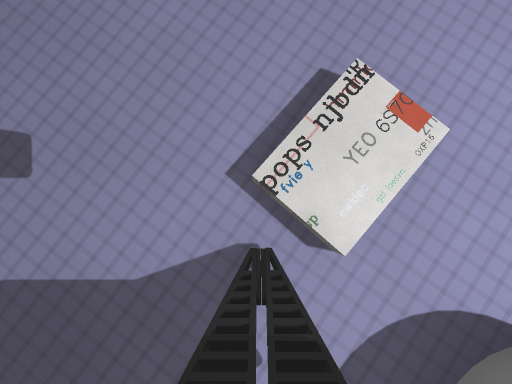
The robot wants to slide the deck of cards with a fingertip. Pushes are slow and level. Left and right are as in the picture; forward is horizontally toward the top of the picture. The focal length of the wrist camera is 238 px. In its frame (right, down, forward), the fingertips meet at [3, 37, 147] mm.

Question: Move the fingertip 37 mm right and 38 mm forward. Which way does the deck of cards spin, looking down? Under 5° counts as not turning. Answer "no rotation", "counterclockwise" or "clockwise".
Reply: no rotation

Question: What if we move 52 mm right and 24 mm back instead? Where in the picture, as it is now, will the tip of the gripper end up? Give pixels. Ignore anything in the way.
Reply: [347, 293]

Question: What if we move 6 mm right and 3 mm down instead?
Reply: [270, 250]
